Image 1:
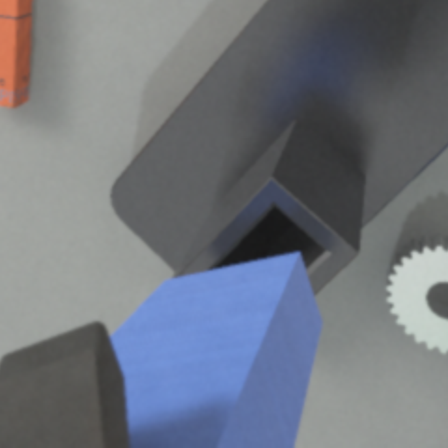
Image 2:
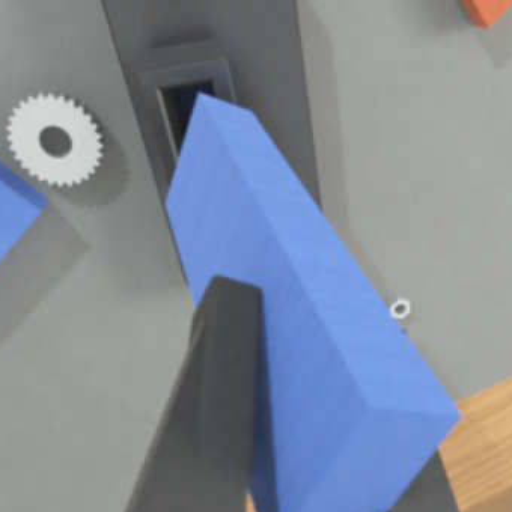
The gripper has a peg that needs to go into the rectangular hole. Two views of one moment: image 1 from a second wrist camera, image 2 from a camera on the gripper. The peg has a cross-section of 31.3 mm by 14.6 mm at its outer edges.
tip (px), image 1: (240, 300)
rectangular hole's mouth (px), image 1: (256, 272)
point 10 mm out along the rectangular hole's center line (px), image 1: (248, 293)
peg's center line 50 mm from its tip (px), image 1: (179, 405)
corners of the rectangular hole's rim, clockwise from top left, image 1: (274, 206), (325, 252), (239, 335), (192, 291)
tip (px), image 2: (207, 159)
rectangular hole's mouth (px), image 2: (200, 144)
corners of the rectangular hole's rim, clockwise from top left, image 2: (160, 91), (212, 81), (236, 191), (189, 200)
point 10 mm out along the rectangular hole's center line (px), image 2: (201, 153)
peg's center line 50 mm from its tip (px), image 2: (250, 254)
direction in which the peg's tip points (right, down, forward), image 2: [-0.30, -0.65, 0.70]
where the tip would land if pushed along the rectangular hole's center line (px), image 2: (205, 144)
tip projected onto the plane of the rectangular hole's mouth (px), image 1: (252, 267)
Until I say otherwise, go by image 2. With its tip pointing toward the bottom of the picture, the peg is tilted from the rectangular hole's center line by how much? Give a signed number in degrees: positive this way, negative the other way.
-7
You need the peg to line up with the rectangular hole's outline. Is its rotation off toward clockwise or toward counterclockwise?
It's off toward clockwise.
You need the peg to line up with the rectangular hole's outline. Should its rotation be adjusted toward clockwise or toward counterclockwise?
It should be adjusted toward counterclockwise.
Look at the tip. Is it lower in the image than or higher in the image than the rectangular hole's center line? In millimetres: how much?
lower, 0.1 mm
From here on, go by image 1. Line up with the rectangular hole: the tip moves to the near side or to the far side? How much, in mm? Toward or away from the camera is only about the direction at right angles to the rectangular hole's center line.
far side, 0.8 mm
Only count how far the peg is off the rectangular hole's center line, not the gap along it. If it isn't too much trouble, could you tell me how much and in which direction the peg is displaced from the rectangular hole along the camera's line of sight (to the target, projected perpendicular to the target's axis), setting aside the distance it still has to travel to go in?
0.8 mm toward the camera
